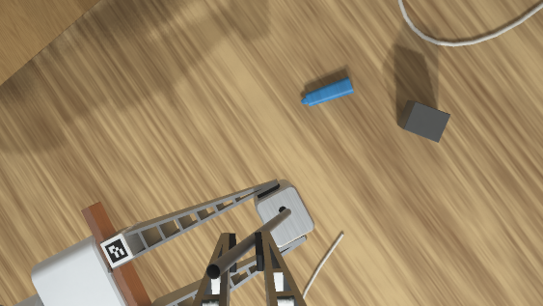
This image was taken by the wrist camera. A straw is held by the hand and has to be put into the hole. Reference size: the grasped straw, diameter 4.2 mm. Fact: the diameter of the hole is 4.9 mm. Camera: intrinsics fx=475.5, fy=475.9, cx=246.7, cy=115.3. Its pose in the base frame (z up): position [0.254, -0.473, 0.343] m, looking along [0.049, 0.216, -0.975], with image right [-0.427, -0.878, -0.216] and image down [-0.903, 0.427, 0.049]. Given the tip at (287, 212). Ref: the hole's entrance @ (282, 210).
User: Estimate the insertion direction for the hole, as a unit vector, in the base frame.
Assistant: [0.00, 0.25, -0.97]
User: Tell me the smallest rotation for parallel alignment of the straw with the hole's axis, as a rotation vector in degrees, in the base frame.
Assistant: [13, -7, -2]
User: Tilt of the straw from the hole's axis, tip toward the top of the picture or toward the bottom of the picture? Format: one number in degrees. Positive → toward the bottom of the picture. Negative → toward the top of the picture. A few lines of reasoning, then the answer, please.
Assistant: Tip at (287, 212)
50 mm back along its center line: (269, 226)
If it were straight, that would be at (298, 229)
The difference has a component of 1.6 px toward the top of the picture
At about 2.35 px/mm, that's 1.6 / 2.35 = 0.7 mm
Its tail end leans asin(0.7 / 50) = 1° that way, so its tip points toward the bottom of the picture
Final answer: 1
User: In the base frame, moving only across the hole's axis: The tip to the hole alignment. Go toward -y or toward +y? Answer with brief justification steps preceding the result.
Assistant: Move to the right ≈ 0.0 mm, along [-0.43, -0.88, -0.23]
Move toward the bottom of the picture ≈ 2.9 mm, along [-0.90, 0.41, 0.11]
y: 0.0 × -0.88 + 2.9 × 0.41 = 1.2 mm
Final answer: +y
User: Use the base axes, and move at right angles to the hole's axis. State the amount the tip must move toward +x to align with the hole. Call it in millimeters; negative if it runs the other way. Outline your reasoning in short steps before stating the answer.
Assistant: Move to the right ≈ 0.0 mm, along [-0.43, -0.88, -0.23]
Move toward the bottom of the picture ≈ 2.9 mm, along [-0.90, 0.41, 0.11]
x: 0.0 × -0.43 + 2.9 × -0.9 = -2.6 mm
Final answer: -2.6
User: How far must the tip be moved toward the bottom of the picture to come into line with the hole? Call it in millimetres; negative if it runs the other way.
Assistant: 2.9
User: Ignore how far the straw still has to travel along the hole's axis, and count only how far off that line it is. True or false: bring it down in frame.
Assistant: True
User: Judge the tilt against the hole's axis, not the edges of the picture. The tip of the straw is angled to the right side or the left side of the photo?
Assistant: It is angled to the right side.
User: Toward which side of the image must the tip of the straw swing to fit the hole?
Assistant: Left
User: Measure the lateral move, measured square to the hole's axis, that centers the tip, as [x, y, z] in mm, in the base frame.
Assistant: [-2.6, 1.2, 0.3]
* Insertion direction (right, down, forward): [-0.01, 0.06, 1.00]
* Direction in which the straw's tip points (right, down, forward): [0.24, 0.07, 0.97]
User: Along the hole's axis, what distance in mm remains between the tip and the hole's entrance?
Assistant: Can't tell exactly from nearly end-on: about 3 to 33 mm. A side view would settle it.
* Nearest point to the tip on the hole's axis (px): (287, 217)
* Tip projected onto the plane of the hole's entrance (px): (282, 205)
